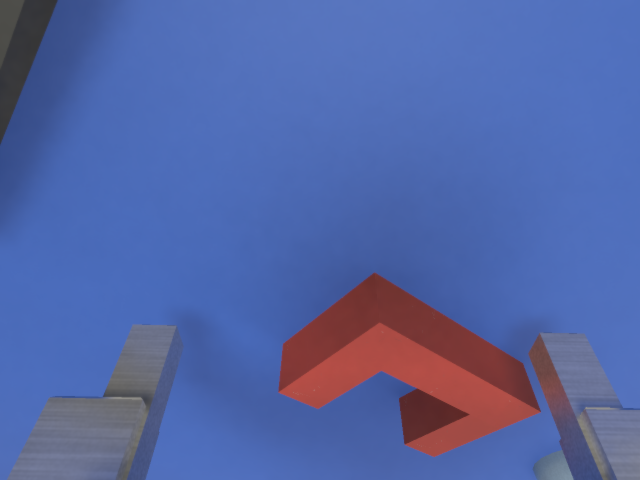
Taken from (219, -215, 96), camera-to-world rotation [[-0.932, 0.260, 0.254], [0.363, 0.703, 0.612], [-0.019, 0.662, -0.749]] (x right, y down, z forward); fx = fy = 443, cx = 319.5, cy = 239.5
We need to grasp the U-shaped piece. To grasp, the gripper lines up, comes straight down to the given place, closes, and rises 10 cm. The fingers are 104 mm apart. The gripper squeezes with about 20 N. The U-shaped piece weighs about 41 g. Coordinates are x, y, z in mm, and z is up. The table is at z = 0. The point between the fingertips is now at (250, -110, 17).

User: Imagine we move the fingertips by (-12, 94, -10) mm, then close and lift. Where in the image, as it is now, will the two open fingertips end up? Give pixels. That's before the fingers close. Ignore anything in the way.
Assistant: (329, 434) and (569, 439)

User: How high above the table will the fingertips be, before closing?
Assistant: 7 mm

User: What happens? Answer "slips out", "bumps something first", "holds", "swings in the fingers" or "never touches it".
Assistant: never touches it

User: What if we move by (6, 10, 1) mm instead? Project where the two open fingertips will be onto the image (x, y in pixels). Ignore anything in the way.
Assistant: (180, 361) and (516, 368)

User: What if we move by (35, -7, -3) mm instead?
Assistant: (76, 338) and (410, 345)

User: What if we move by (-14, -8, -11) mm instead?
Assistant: (215, 278) and (569, 284)

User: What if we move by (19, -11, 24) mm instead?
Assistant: (68, 403) and (484, 412)
